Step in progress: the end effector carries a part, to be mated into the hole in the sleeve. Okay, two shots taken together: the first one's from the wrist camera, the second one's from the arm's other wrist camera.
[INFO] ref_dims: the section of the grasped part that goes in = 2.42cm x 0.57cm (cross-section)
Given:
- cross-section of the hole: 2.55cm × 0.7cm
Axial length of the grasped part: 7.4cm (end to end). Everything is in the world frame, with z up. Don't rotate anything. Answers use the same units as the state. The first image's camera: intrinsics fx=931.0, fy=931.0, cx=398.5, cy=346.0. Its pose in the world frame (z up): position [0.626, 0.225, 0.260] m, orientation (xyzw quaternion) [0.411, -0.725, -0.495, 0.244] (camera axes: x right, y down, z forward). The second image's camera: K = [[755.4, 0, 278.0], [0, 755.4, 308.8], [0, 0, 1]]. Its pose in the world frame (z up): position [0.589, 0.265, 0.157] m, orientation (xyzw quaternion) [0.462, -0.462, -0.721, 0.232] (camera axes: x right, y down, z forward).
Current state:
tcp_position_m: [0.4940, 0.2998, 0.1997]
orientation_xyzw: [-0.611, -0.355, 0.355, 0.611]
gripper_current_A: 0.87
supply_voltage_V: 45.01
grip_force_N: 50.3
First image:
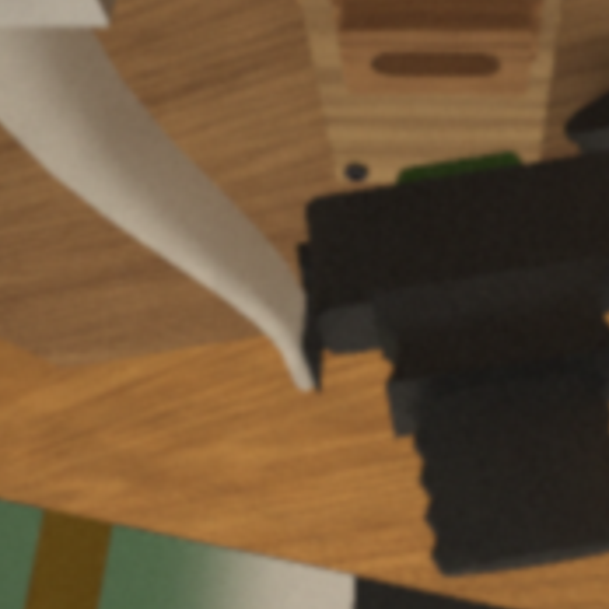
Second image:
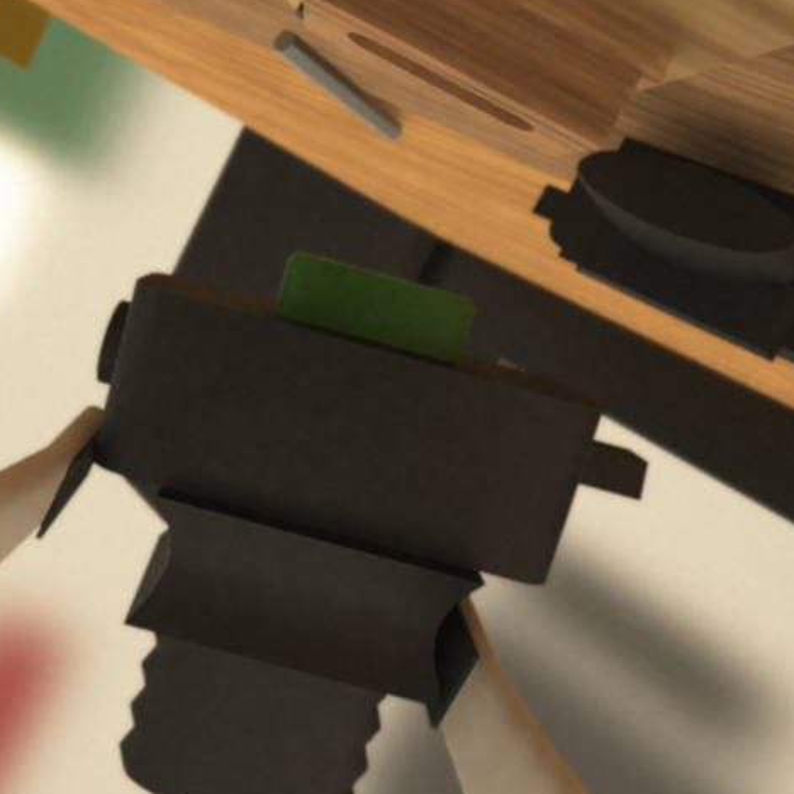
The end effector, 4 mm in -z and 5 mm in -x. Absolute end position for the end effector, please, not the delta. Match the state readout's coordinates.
[0.4890, 0.2998, 0.1957]
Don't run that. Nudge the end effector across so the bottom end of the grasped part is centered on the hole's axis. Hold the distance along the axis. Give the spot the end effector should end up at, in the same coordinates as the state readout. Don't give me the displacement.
[0.4964, 0.3041, 0.1997]
